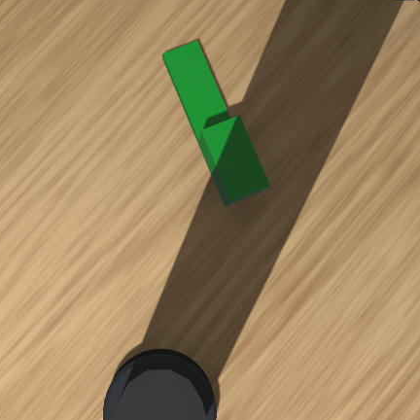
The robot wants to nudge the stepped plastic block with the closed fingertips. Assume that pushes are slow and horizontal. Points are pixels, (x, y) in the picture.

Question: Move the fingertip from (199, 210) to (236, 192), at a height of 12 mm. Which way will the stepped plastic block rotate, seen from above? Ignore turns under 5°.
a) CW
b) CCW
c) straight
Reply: b
